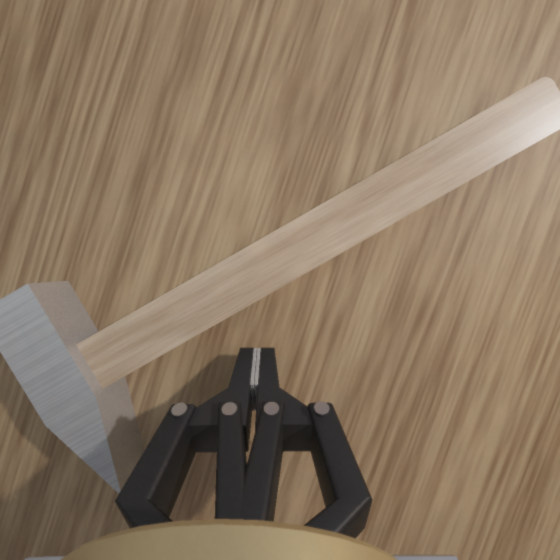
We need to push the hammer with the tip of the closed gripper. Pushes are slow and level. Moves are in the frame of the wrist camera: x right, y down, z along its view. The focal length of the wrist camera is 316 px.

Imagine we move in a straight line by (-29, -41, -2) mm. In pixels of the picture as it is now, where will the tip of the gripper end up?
(183, 258)

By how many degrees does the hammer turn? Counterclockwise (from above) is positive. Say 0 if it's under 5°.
32

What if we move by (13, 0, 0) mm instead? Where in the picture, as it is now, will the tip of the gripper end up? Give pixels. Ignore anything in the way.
(290, 360)

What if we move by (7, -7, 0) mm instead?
(276, 342)

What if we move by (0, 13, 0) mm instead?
(258, 393)
